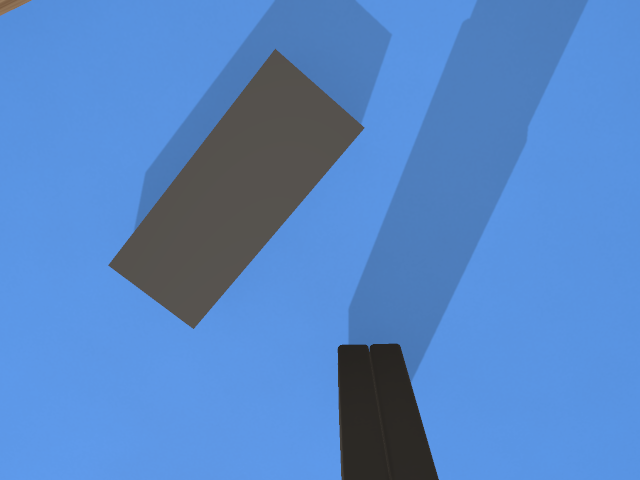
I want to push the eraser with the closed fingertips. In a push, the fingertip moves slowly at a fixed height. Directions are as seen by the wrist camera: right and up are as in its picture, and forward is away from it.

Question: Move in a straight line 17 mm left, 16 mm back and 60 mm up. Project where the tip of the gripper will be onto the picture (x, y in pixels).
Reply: (298, 130)

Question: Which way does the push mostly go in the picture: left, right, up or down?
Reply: up

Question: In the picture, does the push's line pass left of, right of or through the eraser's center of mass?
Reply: Right of it

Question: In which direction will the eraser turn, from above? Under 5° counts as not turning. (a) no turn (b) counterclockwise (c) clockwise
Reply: b
